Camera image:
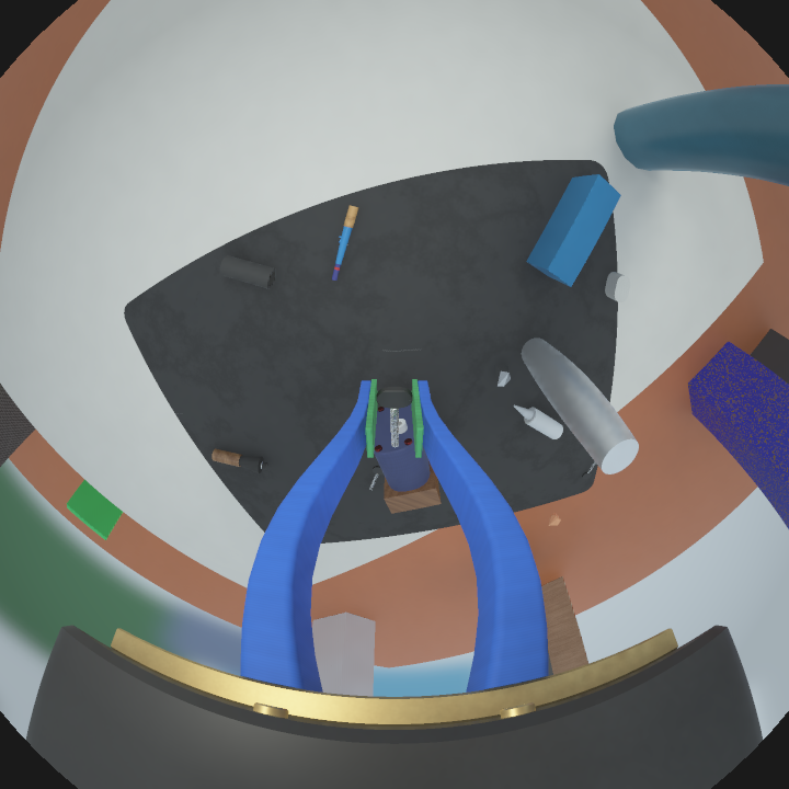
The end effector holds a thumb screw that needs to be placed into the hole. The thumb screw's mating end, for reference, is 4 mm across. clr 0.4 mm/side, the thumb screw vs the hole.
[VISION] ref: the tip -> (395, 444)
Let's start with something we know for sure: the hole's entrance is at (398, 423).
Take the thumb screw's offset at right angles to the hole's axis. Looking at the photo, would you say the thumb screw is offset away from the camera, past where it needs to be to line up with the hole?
No
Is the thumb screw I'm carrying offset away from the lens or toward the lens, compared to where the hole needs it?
It's offset toward the lens.
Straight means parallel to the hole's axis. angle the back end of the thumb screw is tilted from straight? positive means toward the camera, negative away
+18°
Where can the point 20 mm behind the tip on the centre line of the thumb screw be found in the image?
(394, 419)
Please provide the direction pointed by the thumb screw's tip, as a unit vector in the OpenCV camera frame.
[0.01, 0.70, 0.72]
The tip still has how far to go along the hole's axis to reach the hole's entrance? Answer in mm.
12.0 mm
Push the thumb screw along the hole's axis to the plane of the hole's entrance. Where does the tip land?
(401, 460)
